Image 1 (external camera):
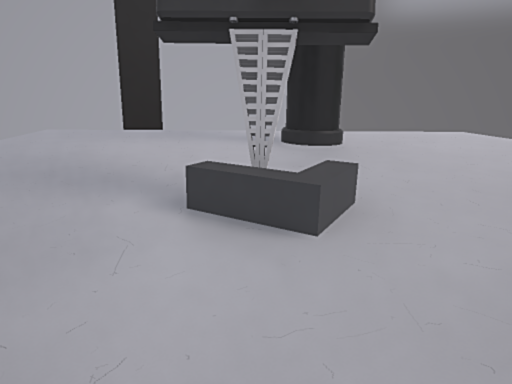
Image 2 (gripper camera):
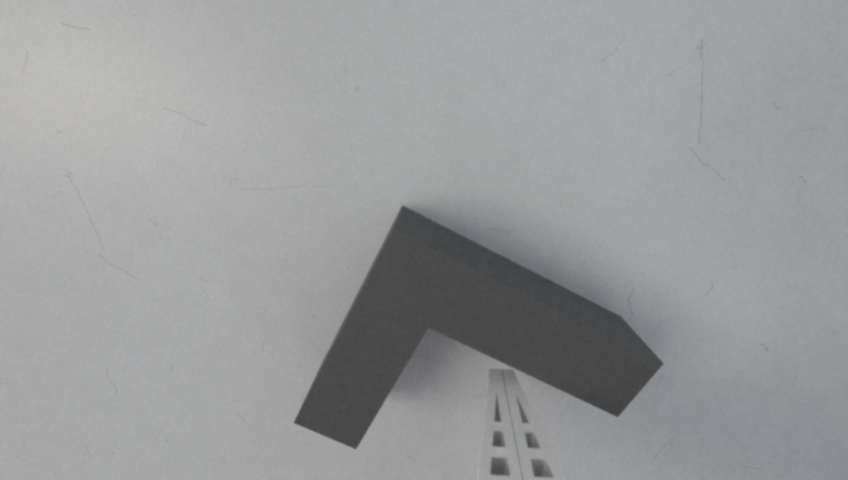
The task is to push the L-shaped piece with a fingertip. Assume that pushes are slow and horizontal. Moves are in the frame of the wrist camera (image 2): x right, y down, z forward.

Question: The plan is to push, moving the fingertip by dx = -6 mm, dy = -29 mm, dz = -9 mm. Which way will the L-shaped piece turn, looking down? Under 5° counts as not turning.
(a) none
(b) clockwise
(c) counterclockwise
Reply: c

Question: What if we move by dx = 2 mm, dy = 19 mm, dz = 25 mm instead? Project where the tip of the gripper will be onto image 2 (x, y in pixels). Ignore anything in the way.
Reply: (490, 408)
